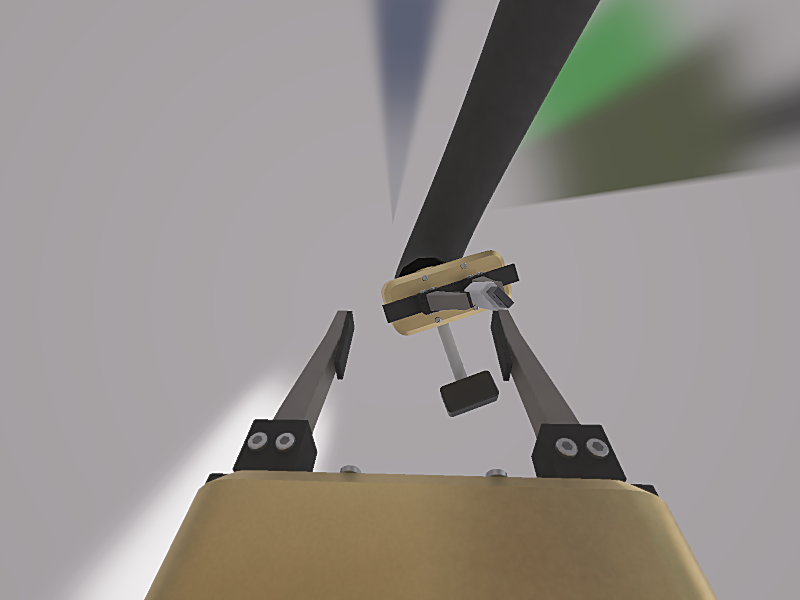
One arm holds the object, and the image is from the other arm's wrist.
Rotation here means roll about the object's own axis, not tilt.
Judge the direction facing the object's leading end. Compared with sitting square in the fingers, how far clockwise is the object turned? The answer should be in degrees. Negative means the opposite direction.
-27
